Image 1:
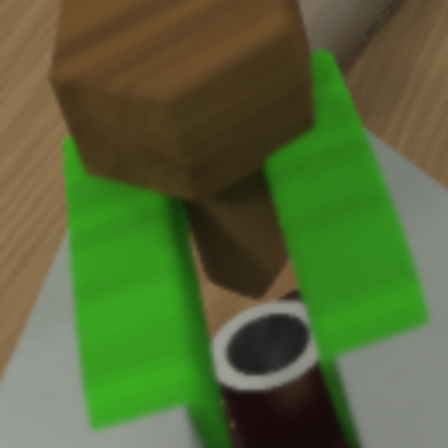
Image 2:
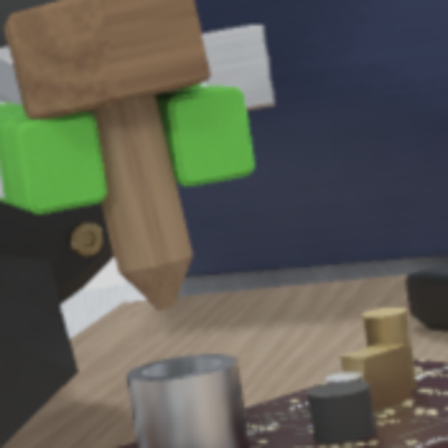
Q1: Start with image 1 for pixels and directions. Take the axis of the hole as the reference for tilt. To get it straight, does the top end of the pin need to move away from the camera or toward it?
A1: Away
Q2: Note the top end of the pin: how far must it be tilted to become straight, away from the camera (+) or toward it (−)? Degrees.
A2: 6°
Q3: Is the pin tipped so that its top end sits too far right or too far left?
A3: right
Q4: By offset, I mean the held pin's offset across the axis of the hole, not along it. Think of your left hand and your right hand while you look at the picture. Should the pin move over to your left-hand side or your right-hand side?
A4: It should move over to the left-hand side.
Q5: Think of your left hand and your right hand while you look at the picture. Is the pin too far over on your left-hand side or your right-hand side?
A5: It's too far over on the right-hand side.
